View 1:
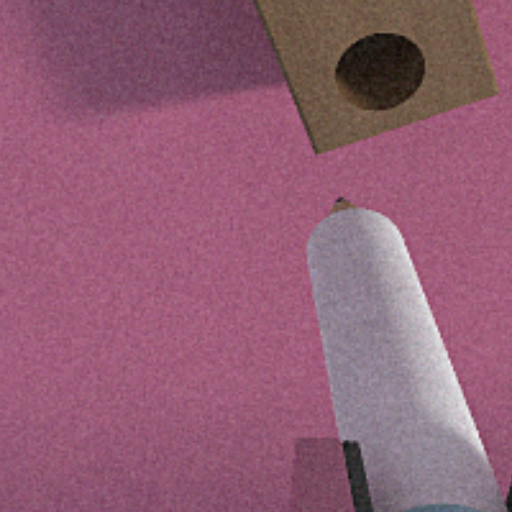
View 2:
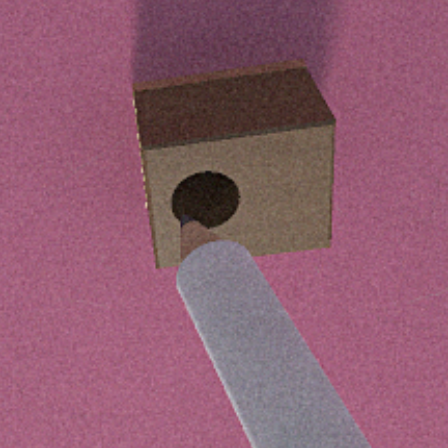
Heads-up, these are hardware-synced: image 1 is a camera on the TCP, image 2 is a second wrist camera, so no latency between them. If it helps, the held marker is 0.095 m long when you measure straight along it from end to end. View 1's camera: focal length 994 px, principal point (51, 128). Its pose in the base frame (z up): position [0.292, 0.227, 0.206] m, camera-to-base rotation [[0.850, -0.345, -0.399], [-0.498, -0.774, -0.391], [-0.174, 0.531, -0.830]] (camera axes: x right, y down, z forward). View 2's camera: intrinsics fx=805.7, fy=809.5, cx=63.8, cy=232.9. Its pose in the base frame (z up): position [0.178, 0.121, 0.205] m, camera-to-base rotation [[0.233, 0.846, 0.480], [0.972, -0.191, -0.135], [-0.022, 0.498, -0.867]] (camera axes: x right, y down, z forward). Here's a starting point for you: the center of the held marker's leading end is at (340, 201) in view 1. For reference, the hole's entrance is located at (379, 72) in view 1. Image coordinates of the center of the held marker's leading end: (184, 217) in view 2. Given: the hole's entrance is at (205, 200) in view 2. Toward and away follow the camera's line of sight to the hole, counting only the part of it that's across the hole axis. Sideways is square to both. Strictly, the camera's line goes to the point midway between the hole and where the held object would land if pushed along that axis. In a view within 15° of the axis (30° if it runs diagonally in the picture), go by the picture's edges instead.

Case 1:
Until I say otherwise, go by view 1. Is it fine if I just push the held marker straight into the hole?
No. Swing the held marker's tail end 11° away from the viewer, pivoting on its leading end. Shift the held marker 14.1 mm to the right and 7.2 mm toward the viewer. Then push it straight in.
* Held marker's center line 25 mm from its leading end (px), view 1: (359, 268)
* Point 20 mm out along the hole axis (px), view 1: (402, 124)
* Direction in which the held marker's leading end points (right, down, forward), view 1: [0.16, -0.34, 0.93]
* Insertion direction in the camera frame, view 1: [0.09, -0.50, 0.86]
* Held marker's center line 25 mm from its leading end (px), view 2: (224, 292)
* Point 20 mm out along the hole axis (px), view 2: (217, 250)
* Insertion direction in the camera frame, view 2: [0.01, -0.58, 0.81]
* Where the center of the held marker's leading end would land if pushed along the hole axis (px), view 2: (171, 154)
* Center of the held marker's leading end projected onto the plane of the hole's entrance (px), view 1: (319, 127)
